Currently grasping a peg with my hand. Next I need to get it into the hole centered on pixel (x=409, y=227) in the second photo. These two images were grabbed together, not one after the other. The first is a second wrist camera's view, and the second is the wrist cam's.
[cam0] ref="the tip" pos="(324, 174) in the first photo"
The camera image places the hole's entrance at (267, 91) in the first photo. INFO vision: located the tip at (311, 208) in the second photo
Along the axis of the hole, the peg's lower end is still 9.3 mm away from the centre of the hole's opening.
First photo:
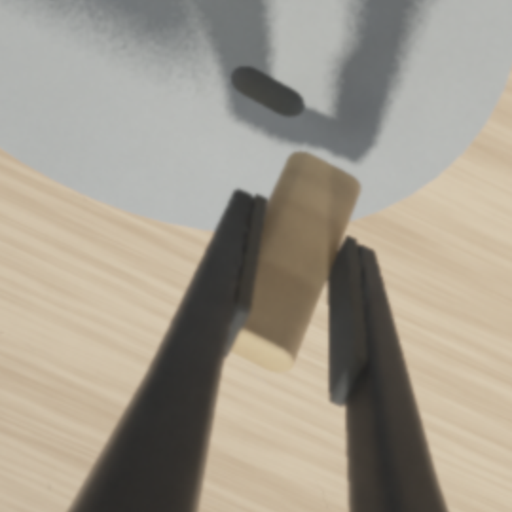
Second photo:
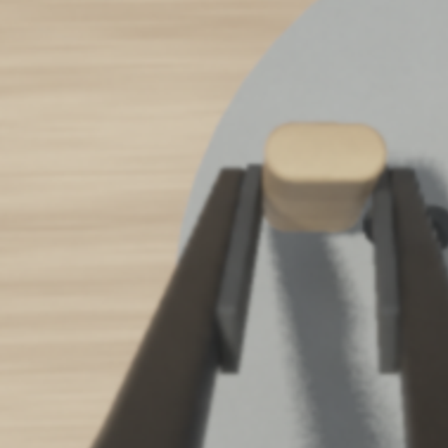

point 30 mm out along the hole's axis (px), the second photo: (431, 189)
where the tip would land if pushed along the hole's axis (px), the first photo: (339, 133)
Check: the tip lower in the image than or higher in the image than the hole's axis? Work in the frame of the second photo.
higher
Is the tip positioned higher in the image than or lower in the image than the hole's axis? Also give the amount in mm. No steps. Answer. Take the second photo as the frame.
higher, 1.0 mm
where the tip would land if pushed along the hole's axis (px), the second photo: (311, 218)
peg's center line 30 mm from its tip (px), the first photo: (259, 328)
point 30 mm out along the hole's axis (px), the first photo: (204, 232)
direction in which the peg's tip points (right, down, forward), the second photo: [-0.07, 0.19, 0.98]
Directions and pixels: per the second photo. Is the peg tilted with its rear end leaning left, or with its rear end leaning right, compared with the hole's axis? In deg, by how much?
right, 2.1 degrees
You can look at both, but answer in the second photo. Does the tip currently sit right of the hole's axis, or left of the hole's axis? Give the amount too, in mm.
left, 12.9 mm
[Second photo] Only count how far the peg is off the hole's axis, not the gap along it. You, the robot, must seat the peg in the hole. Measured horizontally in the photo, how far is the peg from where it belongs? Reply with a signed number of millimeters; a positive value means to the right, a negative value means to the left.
-12.9 mm
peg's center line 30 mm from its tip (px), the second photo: (324, 158)
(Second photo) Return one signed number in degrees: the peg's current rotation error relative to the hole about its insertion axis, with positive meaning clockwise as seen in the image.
-3.0
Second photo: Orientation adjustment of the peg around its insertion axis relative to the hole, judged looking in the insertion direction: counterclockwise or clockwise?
clockwise
